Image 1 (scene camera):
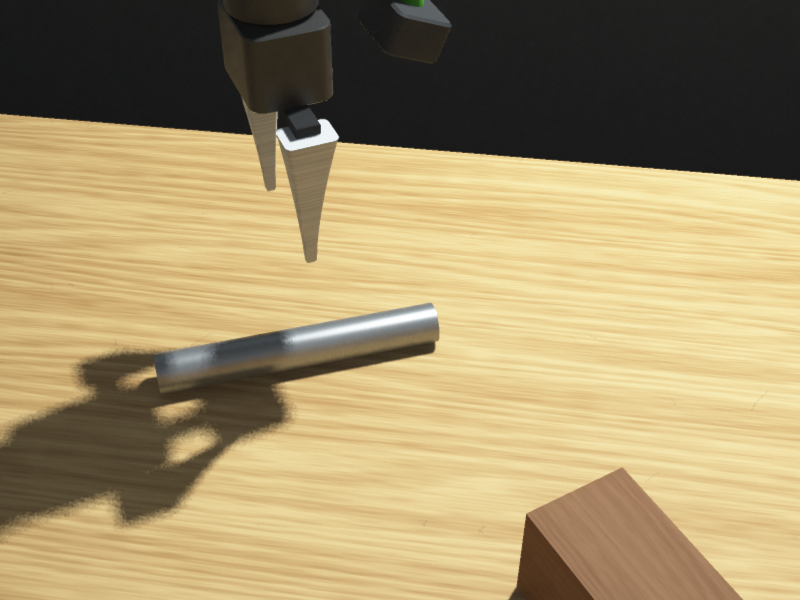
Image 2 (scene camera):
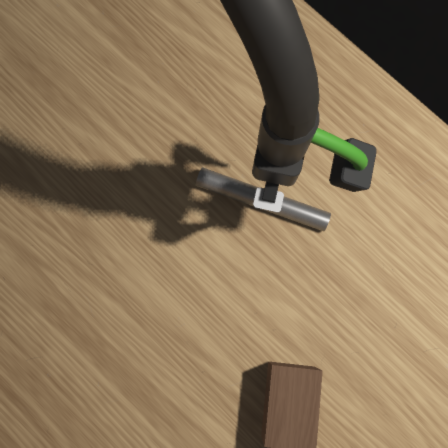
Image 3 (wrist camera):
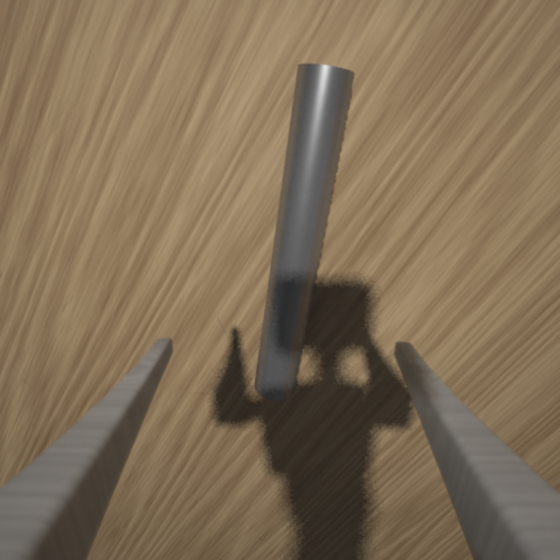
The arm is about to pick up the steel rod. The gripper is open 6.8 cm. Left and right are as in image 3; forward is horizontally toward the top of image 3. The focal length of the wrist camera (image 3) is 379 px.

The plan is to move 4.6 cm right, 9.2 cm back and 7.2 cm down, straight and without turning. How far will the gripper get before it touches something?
All the way

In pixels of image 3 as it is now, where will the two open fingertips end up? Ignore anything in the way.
[304, 413] and [423, 415]

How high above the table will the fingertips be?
3.3 cm
